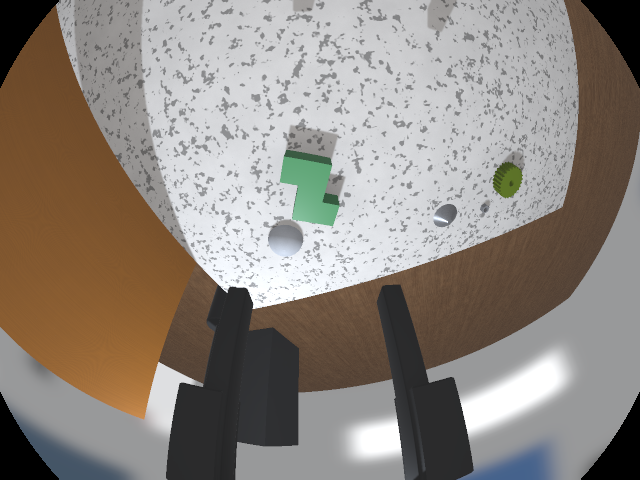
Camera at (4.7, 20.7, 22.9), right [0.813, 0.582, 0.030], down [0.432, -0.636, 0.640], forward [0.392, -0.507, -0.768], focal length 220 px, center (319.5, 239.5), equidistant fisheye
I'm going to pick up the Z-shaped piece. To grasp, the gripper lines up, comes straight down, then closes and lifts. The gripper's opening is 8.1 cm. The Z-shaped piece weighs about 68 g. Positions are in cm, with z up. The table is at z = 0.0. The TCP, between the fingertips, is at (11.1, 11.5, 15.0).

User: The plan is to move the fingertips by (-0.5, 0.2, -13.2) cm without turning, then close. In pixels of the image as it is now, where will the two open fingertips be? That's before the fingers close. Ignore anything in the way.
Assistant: (272, 191) and (348, 190)

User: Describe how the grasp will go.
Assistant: It's held firmly, and lifts cleanly.
